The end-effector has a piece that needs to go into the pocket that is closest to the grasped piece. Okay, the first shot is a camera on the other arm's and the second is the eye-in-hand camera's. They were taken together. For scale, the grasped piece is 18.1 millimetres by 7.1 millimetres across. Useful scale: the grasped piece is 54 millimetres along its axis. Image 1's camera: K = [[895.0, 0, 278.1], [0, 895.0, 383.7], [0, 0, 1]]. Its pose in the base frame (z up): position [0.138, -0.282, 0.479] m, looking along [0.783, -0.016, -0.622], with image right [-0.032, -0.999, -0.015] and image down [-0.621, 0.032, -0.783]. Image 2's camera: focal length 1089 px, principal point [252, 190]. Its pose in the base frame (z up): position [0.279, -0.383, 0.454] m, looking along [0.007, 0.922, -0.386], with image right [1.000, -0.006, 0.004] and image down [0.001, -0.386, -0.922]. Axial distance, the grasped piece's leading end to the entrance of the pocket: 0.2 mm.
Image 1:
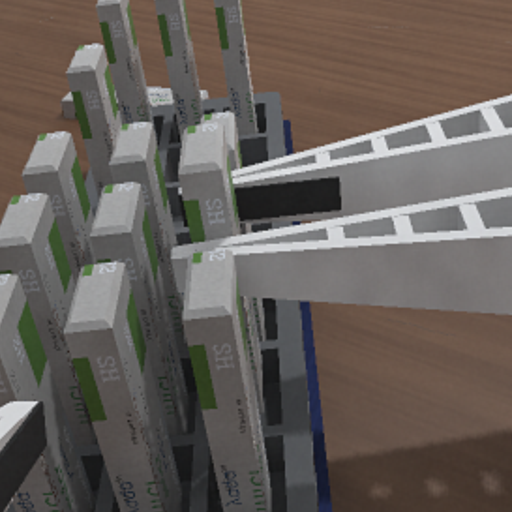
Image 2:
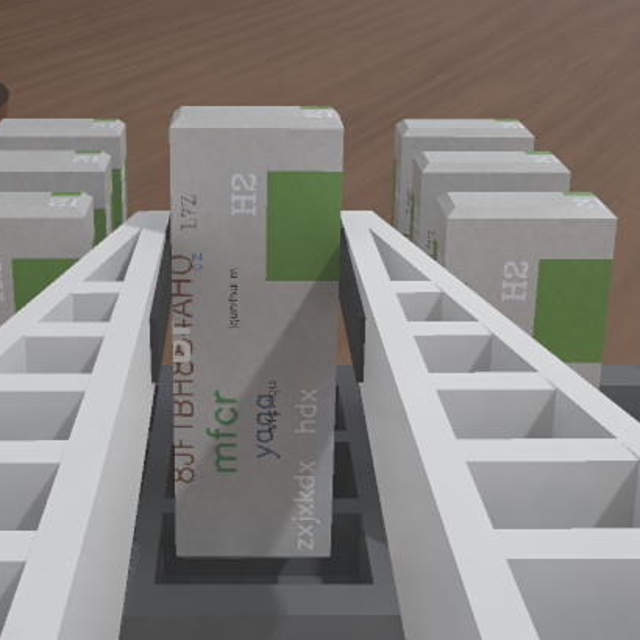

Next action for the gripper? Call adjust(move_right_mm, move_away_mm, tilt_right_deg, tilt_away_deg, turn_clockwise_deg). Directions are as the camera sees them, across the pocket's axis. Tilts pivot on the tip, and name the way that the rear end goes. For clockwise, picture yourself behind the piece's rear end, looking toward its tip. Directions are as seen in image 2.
adjust(1.2, 0.0, 0, 0, 0)
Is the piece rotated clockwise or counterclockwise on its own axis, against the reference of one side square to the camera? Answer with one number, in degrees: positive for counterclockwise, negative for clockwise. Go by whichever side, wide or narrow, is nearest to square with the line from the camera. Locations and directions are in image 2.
+1
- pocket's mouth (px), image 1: [246, 387]
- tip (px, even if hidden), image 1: [245, 390]
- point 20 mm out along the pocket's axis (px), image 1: [232, 307]
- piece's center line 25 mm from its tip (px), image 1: [227, 287]
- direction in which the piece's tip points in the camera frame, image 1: [0.12, 0.78, 0.62]
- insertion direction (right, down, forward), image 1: [0.11, 0.78, 0.62]
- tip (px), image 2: [253, 545]
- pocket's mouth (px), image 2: [262, 546]
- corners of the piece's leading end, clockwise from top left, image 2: [187, 532], [318, 532], [321, 558], [185, 558]
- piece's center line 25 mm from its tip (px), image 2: [254, 356]
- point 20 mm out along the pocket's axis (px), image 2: [263, 398]
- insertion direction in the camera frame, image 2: [0.00, 0.96, 0.30]
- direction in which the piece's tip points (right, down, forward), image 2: [-0.01, 0.96, 0.29]
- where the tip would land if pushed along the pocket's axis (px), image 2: [253, 546]
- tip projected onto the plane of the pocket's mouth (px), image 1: [246, 391]
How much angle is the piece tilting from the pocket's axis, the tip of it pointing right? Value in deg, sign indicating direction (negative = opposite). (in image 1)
0
